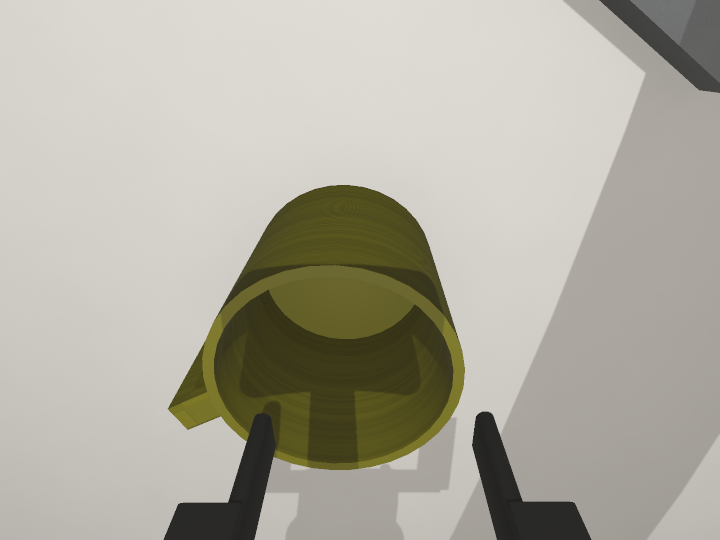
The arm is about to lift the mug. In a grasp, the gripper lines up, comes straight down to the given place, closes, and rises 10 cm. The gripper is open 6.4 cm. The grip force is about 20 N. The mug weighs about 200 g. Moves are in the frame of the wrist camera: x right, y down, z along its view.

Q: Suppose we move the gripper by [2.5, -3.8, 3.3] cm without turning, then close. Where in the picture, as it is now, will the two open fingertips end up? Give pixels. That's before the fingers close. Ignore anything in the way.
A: [352, 304] and [513, 302]

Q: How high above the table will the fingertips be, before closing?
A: 3.3 cm

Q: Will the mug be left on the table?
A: No.
